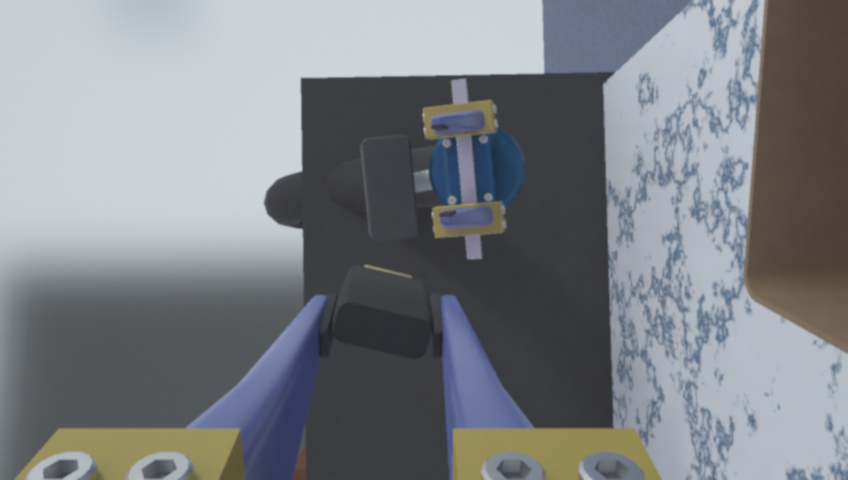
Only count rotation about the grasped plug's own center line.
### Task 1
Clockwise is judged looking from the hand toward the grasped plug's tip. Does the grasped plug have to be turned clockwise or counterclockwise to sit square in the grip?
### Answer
counterclockwise
